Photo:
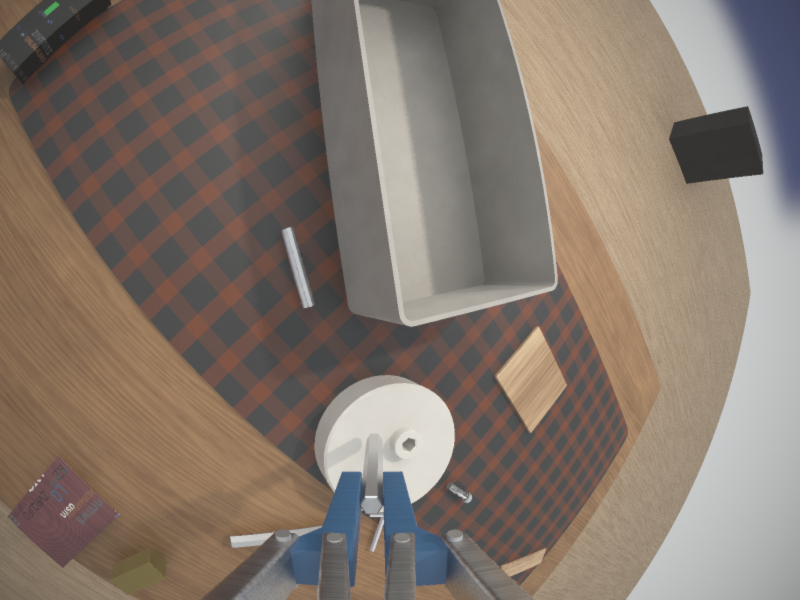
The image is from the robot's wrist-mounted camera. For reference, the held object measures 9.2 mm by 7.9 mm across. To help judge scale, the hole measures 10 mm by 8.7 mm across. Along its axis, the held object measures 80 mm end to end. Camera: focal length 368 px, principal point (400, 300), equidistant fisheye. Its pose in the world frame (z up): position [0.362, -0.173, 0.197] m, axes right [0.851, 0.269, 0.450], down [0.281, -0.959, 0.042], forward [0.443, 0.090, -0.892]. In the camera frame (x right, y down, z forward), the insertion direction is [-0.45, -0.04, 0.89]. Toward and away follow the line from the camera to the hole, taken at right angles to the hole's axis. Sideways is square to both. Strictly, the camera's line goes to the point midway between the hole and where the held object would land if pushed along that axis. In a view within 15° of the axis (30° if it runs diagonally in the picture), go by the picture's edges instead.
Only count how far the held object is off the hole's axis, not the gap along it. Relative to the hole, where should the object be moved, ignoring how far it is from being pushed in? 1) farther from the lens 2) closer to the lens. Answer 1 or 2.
1
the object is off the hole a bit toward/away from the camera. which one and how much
toward, 23.3 mm
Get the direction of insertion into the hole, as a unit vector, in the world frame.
[0.00, 0.00, -1.00]
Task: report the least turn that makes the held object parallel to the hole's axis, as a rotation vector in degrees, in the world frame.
[-2, 24, 0]
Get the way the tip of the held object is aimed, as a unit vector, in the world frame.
[0.41, 0.03, -0.91]
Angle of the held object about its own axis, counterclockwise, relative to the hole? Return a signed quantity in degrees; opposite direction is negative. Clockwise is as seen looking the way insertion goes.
23
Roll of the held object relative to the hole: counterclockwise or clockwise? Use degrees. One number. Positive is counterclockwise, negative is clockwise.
23
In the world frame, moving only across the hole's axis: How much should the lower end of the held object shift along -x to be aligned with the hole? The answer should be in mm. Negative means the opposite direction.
-25.7
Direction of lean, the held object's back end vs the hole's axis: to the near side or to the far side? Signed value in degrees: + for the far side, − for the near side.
-21
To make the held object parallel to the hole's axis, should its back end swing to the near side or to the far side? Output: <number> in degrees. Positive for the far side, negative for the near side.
21
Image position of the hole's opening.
(409, 445)
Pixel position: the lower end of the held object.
(374, 439)
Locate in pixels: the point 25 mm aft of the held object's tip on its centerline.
(373, 454)
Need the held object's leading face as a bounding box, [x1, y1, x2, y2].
[368, 433, 380, 444]
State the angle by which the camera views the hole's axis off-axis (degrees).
37
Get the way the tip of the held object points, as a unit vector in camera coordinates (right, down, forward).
[-0.05, 0.05, 1.00]
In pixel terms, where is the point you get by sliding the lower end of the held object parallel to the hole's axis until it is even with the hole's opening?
(373, 438)
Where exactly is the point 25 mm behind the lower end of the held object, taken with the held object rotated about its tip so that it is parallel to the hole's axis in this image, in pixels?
(393, 456)
